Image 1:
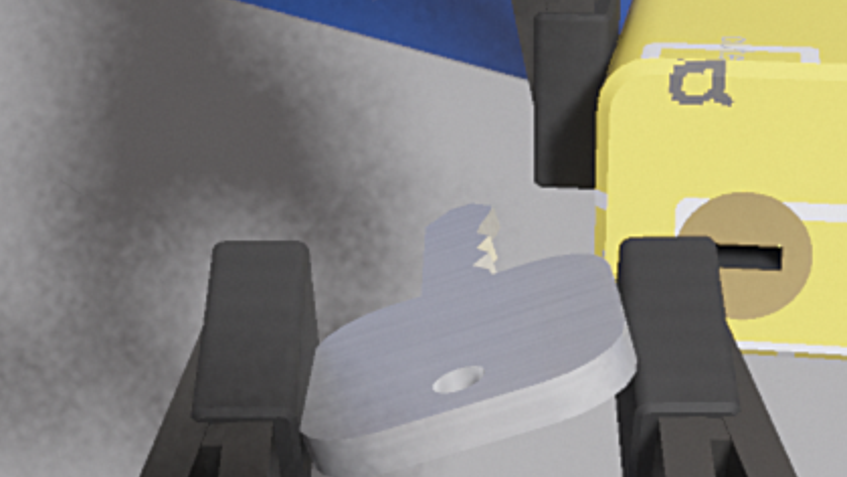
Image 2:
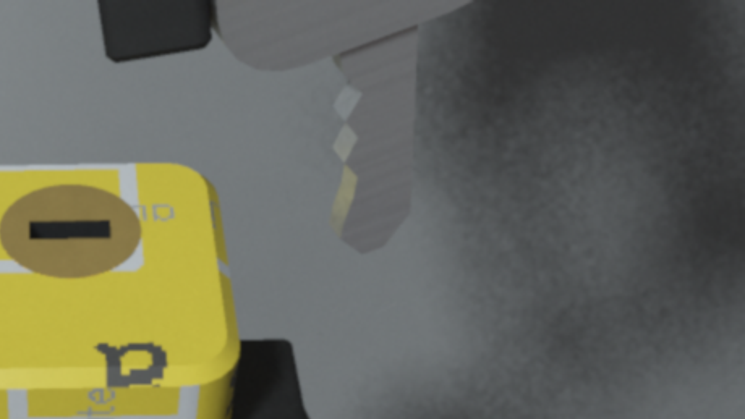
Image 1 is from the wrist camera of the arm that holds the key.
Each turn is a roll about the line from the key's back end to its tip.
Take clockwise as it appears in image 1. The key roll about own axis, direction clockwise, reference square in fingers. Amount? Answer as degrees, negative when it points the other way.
-18

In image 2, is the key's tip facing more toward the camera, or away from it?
away

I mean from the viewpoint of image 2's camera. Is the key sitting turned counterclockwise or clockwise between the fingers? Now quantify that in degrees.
18° counterclockwise

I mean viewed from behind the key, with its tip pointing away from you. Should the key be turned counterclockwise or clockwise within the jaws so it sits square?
clockwise

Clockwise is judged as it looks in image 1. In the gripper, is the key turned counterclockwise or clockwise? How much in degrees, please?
18° counterclockwise
